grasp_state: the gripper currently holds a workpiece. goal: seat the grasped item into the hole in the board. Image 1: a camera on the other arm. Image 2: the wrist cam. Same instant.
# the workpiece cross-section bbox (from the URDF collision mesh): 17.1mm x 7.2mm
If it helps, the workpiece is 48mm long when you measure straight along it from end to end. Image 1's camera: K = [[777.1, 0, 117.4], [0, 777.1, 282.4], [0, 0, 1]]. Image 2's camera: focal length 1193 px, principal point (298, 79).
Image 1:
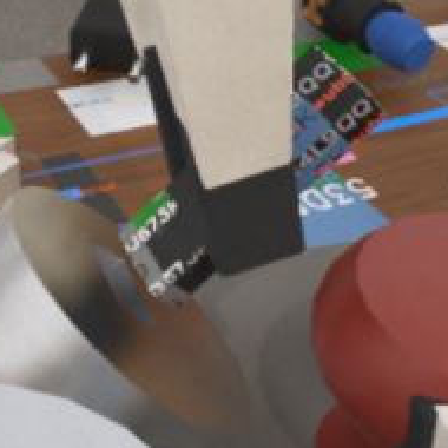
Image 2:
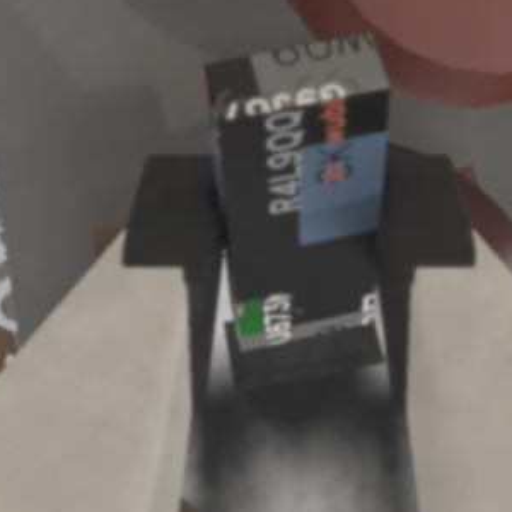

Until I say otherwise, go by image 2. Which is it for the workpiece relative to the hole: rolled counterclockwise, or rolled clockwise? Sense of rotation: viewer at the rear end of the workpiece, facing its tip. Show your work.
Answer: Across its tip, its midline runs from (235, 327) to (364, 299)
Matched to the hole, that would run from (235, 325) to (365, 301)
So it's rolled about 2° counterclockwise
Answer: Counterclockwise

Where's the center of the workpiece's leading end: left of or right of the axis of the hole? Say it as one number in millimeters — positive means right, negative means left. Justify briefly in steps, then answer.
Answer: Tip at (300, 313), hole at (303, 342)
Gap along the axis ≈ 4.4 mm
Pushed straight in, it lands at (300, 328)
Its miss has a component of 2.7 px left
Scale that way ≈ 7.62 px/mm
Offset = 2.7 / 7.62 = 0.4 mm
Answer: -0.4

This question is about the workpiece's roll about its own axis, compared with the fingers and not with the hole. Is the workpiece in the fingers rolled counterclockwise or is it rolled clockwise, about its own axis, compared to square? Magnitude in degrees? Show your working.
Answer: Across its tip, its midline runs from (235, 327) to (364, 299)
Square in the fingers, that would run from (234, 313) to (367, 312)
So it's rolled about 13° counterclockwise
Answer: 13° counterclockwise

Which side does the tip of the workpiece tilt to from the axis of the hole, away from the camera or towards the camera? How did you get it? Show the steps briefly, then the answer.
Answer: Tip at (300, 313)
30 mm back along its center line: (297, 180)
If it were straight, that would be at (300, 188)
The difference has a component of 8.2 px away from the camera
At about 7.77 px/mm, that's 8.2 / 7.77 = 1.1 mm
Its rear end leans asin(1.1 / 30) = 2° that way, so its tip points towards the camera
Answer: Towards

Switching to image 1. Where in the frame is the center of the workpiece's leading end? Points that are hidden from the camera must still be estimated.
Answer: (145, 270)

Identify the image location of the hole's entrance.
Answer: (122, 282)

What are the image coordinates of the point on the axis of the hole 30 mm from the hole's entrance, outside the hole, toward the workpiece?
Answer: (239, 165)

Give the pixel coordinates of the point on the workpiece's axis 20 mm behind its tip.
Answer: (225, 195)

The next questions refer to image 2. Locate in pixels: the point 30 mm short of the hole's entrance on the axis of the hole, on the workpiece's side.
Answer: (304, 224)

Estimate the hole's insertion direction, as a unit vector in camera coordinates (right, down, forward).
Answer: [0.00, 0.61, 0.79]

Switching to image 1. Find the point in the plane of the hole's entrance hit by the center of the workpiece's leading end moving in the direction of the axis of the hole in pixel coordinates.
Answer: (129, 286)

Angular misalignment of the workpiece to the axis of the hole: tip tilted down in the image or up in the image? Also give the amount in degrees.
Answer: 1° up

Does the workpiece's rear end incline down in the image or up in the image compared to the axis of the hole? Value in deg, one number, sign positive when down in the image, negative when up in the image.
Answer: 1
